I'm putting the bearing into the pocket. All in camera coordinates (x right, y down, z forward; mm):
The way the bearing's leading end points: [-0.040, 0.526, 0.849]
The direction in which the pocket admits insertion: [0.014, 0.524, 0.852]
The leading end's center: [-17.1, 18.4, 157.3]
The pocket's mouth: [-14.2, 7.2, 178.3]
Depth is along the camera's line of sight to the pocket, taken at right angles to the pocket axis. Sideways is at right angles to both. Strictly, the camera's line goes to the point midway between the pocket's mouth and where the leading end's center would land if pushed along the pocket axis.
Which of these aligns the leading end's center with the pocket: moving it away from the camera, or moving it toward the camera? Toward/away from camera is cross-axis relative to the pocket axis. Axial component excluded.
away

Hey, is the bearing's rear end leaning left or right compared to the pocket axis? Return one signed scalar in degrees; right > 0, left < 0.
3.1

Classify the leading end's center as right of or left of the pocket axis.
left
